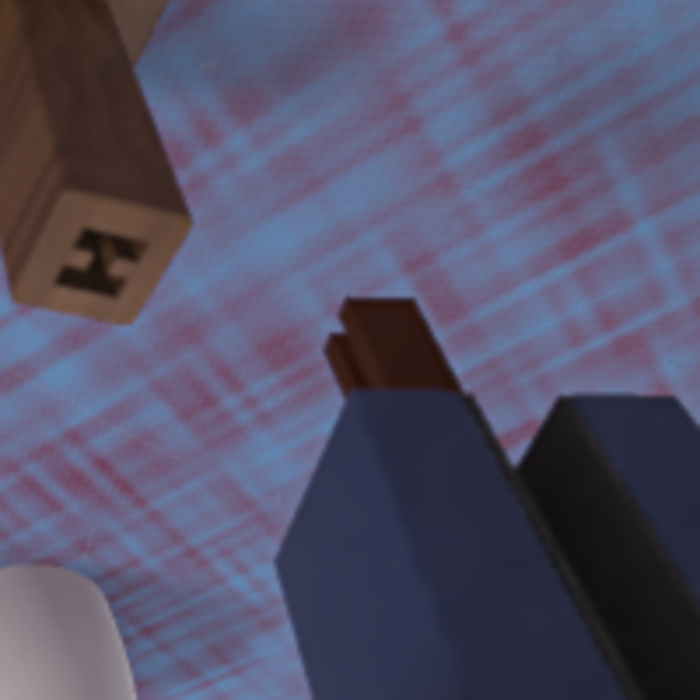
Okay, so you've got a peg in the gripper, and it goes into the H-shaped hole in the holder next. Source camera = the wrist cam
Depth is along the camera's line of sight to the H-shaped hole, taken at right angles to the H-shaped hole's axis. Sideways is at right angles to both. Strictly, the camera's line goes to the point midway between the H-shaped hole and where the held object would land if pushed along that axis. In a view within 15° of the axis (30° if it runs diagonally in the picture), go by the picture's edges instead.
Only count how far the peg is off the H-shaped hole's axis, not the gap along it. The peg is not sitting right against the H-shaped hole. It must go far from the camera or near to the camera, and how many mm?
Near to the camera, by 21.1 mm.
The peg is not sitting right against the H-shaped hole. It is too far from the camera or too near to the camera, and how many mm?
Too far from the camera, by 21.1 mm.
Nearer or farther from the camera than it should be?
farther
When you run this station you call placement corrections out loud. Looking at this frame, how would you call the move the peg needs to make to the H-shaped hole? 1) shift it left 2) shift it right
1
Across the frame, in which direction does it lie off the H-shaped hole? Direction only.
right
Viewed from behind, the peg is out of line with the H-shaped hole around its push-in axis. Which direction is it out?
Counterclockwise
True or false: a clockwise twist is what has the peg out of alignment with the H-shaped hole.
False
